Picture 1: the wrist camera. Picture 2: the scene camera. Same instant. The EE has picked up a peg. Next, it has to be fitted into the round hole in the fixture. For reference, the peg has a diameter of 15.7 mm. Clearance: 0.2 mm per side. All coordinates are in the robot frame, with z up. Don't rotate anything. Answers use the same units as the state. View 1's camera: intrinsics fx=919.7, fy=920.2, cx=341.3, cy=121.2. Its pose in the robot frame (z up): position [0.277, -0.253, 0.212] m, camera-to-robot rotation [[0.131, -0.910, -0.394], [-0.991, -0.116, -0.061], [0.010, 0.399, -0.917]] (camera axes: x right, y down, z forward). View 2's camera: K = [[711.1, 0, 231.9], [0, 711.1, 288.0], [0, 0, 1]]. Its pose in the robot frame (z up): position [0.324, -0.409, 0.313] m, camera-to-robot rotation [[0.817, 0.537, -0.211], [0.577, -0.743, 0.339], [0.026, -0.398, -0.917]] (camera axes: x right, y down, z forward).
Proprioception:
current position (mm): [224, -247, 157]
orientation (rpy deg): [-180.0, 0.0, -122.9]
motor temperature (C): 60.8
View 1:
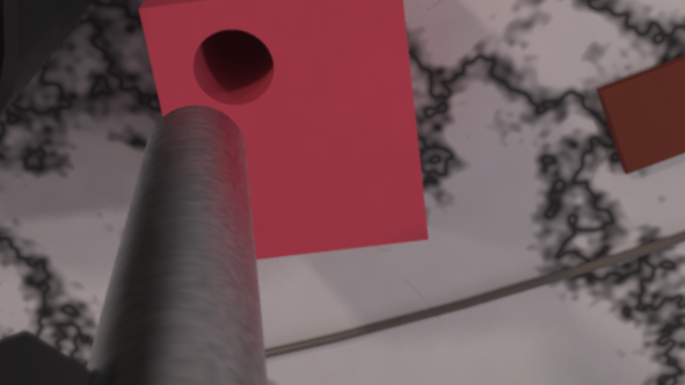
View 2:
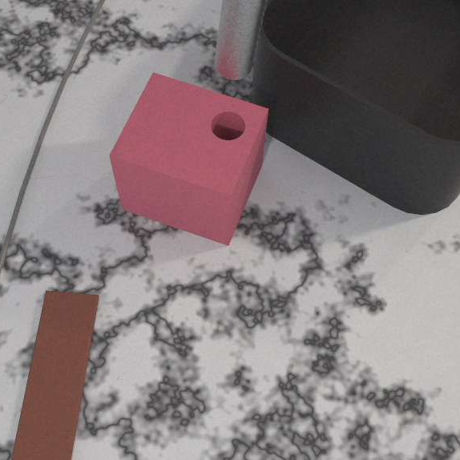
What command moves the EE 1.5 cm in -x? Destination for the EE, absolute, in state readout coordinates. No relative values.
[209, -247, 157]
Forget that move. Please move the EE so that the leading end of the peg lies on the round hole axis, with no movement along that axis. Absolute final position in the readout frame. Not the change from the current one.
[224, -249, 157]
